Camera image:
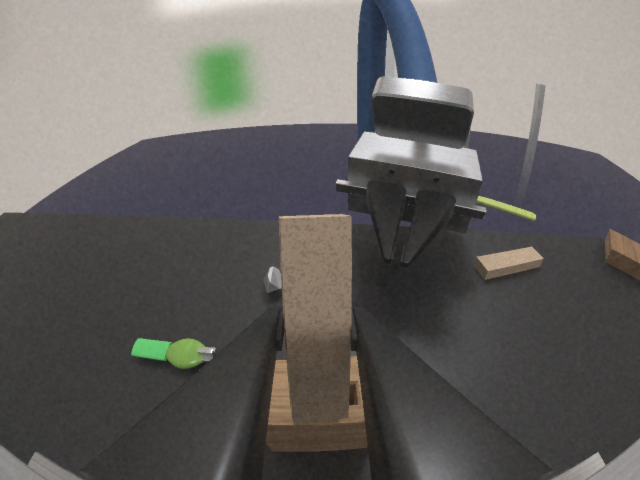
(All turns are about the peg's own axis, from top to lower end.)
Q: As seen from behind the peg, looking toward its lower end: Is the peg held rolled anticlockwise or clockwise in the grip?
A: Anticlockwise
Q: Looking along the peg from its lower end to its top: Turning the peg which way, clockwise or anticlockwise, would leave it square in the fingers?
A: Anticlockwise
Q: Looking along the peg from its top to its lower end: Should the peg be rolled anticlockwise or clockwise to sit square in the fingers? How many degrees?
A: 10 degrees clockwise
